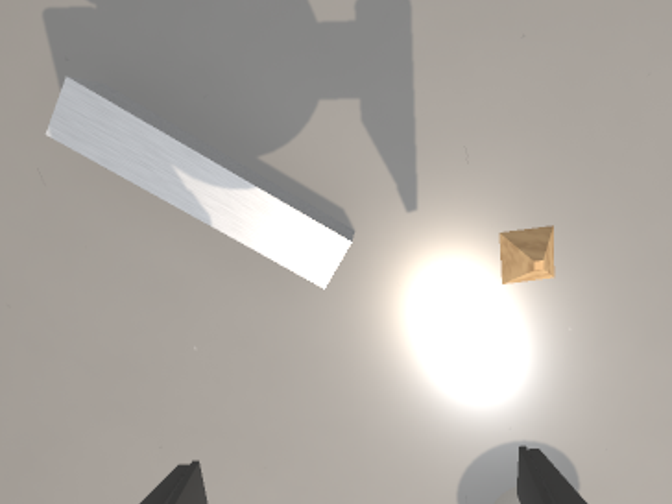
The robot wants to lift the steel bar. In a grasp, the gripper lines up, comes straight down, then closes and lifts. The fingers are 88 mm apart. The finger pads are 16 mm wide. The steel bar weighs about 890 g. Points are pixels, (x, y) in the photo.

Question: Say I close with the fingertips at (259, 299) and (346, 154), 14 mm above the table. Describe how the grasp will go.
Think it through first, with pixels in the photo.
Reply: Way in: clear.
The fingers overlap it by 16 mm from their tips.
Width at the pads: 28 mm
Once gripped, the pads press on it head-on.
Weight: about 890 g
Center of mass: (215, 187), 45 mm horizontally from the middle of where it's gripped
That's more twist than the pads can resist.
Answer: It swings in the fingers, since they grip too far from its center of mass.
